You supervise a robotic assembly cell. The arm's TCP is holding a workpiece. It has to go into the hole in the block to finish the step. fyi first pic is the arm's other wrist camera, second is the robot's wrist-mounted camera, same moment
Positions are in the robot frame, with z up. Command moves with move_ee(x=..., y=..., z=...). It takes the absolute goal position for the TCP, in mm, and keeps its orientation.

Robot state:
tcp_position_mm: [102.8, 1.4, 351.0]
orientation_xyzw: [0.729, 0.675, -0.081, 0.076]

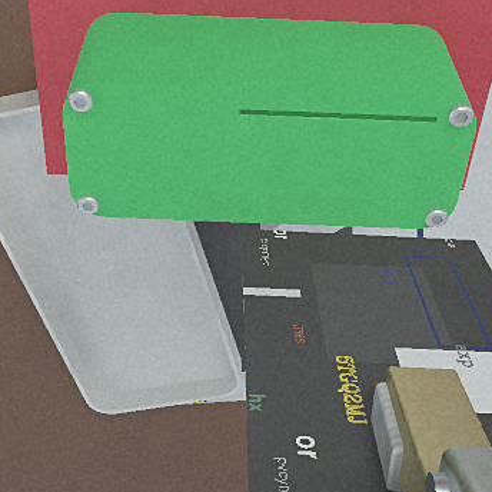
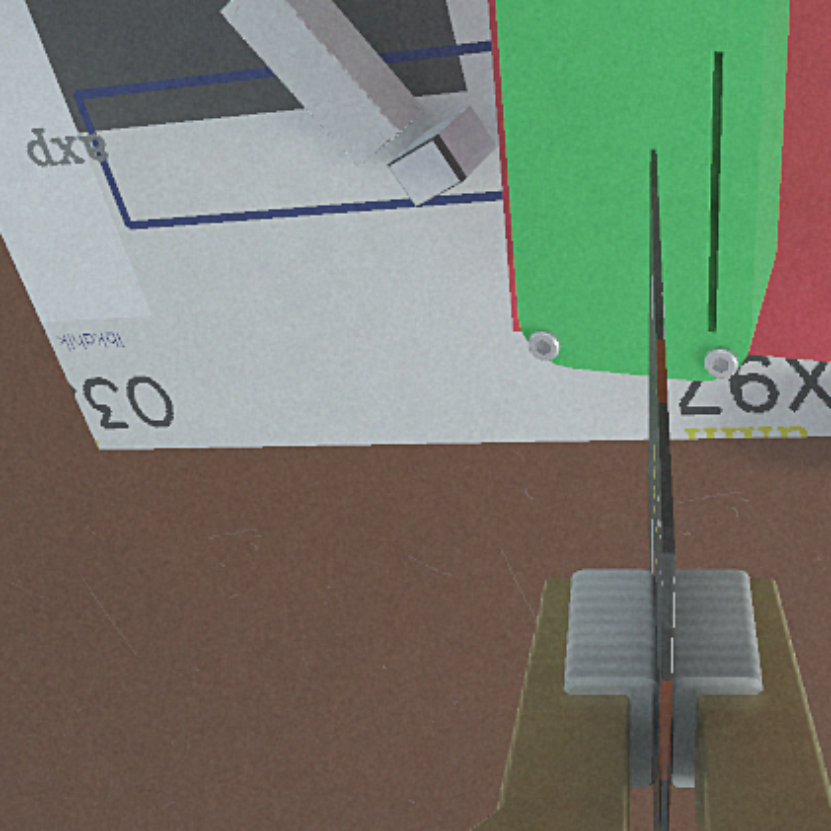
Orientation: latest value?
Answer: [0.729, 0.675, -0.081, 0.076]

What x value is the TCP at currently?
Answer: 102.8 mm

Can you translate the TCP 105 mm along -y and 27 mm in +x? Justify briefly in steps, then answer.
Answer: Now at [102.8, 1.4, 351.0]
Move by [27.0, -105.0, 0.0]
x: 102.8 + 27.0 = 129.8
y: 1.4 - 105.0 = -103.6
z: 351.0 + 0.0 = 351.0
Answer: move_ee(x=129.8, y=-103.6, z=351.0)
